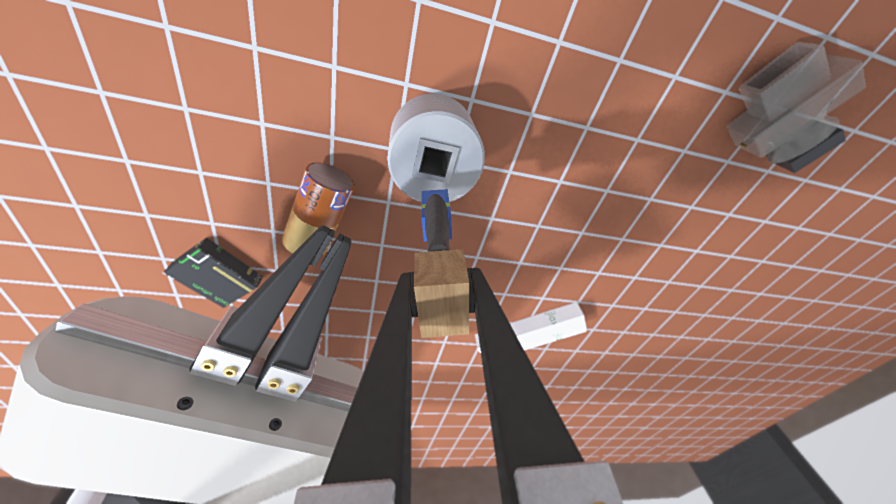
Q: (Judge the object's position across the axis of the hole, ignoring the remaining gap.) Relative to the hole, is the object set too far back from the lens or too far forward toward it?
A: Too far back from the lens, 13.7 mm.
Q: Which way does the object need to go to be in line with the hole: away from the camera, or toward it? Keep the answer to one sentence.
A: It needs to go toward the camera.
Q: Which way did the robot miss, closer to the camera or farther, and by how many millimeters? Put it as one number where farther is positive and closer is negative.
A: +13.7 mm
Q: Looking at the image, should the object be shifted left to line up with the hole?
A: No
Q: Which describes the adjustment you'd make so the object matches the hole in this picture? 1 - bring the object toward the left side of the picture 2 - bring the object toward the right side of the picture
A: 2
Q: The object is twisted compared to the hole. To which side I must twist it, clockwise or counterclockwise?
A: Clockwise
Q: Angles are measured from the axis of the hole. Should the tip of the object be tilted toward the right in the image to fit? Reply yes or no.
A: no
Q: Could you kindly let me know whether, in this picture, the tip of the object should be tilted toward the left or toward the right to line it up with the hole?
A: The tip should be tilted toward the left.
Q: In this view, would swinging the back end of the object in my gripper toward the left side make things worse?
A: Yes
